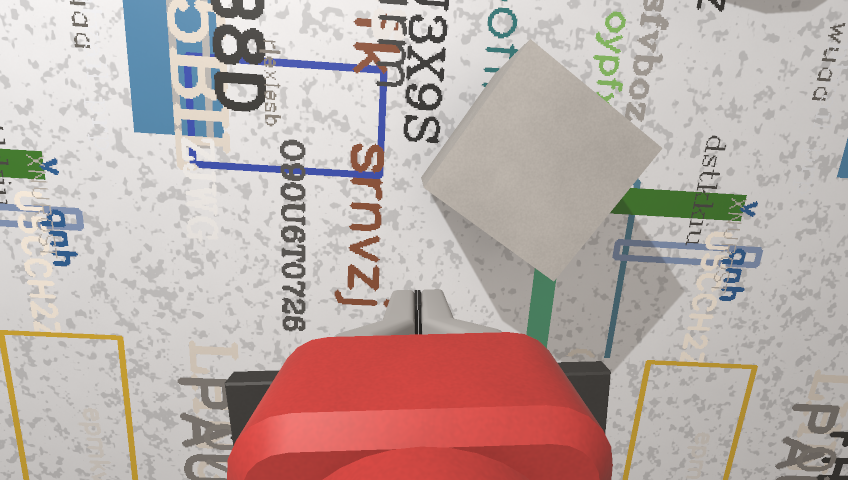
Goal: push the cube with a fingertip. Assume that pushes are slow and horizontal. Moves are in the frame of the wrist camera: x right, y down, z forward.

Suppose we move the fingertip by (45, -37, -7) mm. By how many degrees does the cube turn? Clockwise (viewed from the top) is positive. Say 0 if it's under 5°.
-27
